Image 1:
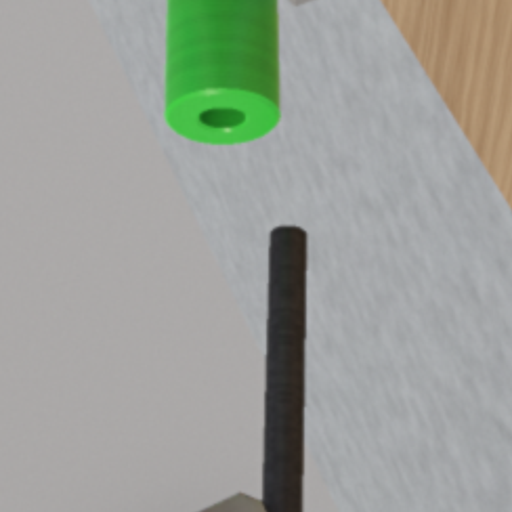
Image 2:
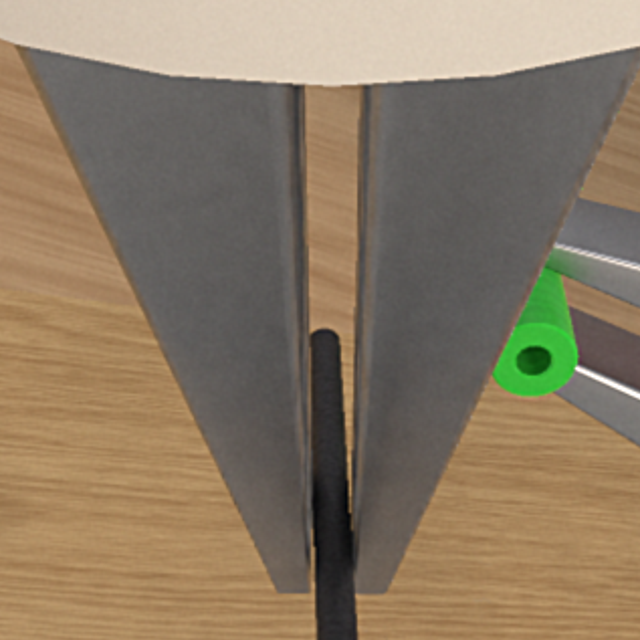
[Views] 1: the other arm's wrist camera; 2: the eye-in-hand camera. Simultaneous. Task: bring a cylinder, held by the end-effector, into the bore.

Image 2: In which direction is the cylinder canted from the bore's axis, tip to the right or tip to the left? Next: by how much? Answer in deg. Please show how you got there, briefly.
Tip at (324, 341)
50 mm back along its center line: (334, 585)
If it were straight, that would be at (322, 598)
The difference has a component of 14.5 px to the right
At about 9.48 px/mm, that's 14.5 / 9.48 = 1.5 mm
Its rear end leans asin(1.5 / 50) = 2° that way, so its tip points to the left
Final answer: 2° left
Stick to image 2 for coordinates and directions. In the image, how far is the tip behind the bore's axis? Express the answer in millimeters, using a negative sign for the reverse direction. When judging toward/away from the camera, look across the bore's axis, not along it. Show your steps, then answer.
Image 2: tip at (324, 341), bore at (533, 362)
Image 1: tip at (288, 232), bore at (222, 120)
Let g be the gap along the axis, d the offset away from image 2's camera, and s the offset to the right in image 2
s ≈ -26.9 mm
In image 2 it looks -7.5 mm out along the axis: 0.56 g + 0.82 d + 0.09 s = -7.5
In image 1 it looks 12.5 mm out along the axis: 0.89 g - 0.22 d - 0.41 s = 12.5
Solving: g = 0.1 mm, d = -6.3 mm
Final answer: -6.3
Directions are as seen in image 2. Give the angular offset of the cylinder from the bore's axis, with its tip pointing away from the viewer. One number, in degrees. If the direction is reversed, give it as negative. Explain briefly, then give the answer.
Tip at (324, 341)
50 mm back along its center line: (334, 585)
If it were straight, that would be at (322, 598)
The difference has a component of 11.4 px toward the viewer
At about 7.17 px/mm, that's 11.4 / 7.17 = 1.6 mm
Its rear end leans asin(1.6 / 50) = 2° that way, so its tip points away from the viewer
Final answer: +2
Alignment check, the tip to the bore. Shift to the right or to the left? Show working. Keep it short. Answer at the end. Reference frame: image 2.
Tip at (324, 341), bore at (533, 362)
Gap along the axis ≈ 0.2 mm
Pushed straight in, it lands at (324, 340)
Its miss has a component of 207.1 px to the left
Scale that way ≈ 7.7 px/mm
Offset = 207.1 / 7.7 = 26.9 mm
Final answer: Right
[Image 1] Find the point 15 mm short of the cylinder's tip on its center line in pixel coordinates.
(285, 361)
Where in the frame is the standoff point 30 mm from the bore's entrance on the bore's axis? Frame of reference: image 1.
(222, 418)
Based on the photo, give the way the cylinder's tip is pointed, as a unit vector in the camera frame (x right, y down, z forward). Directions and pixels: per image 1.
[0.04, -0.82, 0.57]
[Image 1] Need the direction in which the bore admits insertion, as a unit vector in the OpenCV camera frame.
[0.00, -0.83, 0.56]
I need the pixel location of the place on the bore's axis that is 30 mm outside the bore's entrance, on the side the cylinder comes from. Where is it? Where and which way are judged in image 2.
(558, 504)
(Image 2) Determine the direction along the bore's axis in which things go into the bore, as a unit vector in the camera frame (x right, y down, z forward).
[0.00, -0.62, 0.78]
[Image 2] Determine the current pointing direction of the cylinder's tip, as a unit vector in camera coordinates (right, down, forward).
[-0.02, -0.59, 0.81]
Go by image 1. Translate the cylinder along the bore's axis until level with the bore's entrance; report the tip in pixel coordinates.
(288, 230)
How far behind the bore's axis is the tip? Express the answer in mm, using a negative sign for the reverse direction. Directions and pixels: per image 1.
+26.8
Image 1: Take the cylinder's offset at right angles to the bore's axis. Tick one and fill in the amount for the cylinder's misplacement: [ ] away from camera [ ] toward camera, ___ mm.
Away from camera, 26.8 mm
